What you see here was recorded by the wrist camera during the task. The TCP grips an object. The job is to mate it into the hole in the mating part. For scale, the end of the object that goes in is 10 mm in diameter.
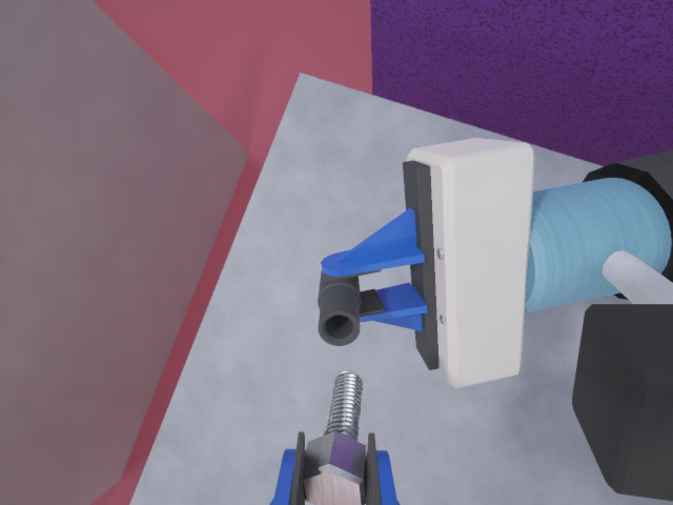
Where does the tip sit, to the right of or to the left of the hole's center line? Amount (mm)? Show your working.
Tip at (349, 381), hole at (339, 328)
Gap along the axis ≈ 24.3 mm
Pushed straight in, it lands at (347, 337)
Its miss has a component of 8.7 px to the right
Scale that way ≈ 2.46 px/mm
Offset = 8.7 / 2.46 = 3.5 mm
=> 3.5 mm right
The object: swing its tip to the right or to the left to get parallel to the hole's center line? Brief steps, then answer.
Tip at (349, 381)
30 mm back along its center line: (336, 463)
If it were straight, that would be at (351, 464)
The difference has a component of 14.8 px to the left
At about 3.8 px/mm, that's 14.8 / 3.8 = 3.9 mm
Its rear end leans asin(3.9 / 30) = 7° that way, so its tip points to the right
=> Left
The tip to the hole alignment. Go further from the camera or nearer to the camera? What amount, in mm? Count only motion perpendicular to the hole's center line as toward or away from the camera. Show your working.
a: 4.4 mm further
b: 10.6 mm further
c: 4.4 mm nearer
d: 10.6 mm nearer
Tip at (349, 381), hole at (339, 328)
Gap along the axis ≈ 24.3 mm
Pushed straight in, it lands at (347, 337)
Its miss has a component of 9.0 px further from the camera
Scale that way ≈ 2.05 px/mm
Offset = 9.0 / 2.05 = 4.4 mm
=> c
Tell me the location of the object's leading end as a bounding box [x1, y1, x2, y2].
[335, 370, 363, 392]
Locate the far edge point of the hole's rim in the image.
(339, 340)
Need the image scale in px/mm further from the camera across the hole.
2.1
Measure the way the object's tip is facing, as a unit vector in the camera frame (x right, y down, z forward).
[0.14, -0.38, 0.91]
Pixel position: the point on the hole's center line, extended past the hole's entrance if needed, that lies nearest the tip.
(338, 371)
